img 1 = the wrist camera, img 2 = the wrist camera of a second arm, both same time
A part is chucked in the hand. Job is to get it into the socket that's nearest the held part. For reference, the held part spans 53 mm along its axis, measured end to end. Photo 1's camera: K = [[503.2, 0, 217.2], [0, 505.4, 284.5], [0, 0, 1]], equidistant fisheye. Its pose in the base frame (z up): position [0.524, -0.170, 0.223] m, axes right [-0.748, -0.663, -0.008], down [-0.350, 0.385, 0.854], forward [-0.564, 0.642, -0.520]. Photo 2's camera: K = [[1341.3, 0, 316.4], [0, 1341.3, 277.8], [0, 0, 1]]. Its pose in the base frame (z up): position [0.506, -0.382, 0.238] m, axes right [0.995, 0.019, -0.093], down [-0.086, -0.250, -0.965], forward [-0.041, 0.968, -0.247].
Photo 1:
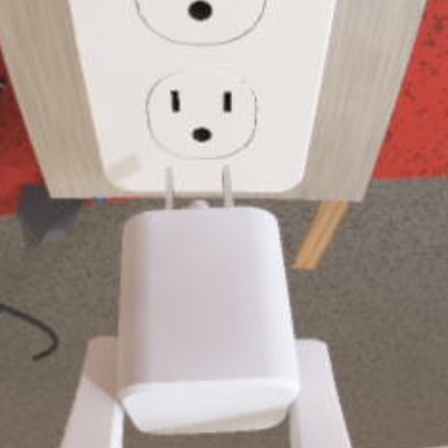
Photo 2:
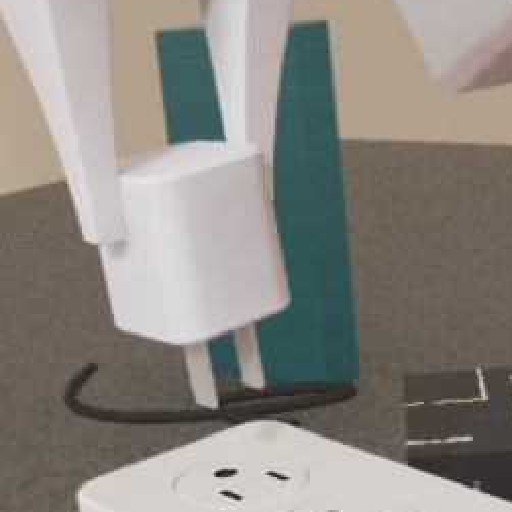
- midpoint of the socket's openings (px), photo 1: (201, 117)
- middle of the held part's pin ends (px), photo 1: (198, 189)
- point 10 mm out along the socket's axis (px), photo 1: (200, 144)
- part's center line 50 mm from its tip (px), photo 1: (208, 398)
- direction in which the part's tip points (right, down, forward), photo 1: [-0.06, -0.87, 0.50]
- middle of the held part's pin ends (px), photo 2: (217, 391)
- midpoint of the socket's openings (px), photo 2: (241, 479)
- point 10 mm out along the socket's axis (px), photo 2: (236, 437)
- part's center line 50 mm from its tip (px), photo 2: (174, 172)
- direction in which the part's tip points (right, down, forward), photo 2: [0.16, 0.95, 0.27]
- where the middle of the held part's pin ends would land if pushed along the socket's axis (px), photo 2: (227, 472)
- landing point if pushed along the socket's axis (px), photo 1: (200, 134)
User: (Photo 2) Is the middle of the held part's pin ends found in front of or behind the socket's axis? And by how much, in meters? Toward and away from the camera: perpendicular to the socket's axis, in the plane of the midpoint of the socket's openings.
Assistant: behind, 0.0050 m
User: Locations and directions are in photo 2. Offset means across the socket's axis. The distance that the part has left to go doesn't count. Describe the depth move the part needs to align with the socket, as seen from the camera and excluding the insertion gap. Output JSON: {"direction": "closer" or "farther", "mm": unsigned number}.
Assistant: {"direction": "closer", "mm": 5.0}
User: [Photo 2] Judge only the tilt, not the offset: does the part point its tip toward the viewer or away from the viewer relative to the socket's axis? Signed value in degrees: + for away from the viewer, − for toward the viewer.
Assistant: 1
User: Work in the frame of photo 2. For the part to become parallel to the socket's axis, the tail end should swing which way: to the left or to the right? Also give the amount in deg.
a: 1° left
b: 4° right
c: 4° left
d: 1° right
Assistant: b
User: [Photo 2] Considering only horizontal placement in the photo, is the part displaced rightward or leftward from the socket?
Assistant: It's displaced leftward.
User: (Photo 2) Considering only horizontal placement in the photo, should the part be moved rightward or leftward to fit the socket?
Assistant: It should be moved rightward.
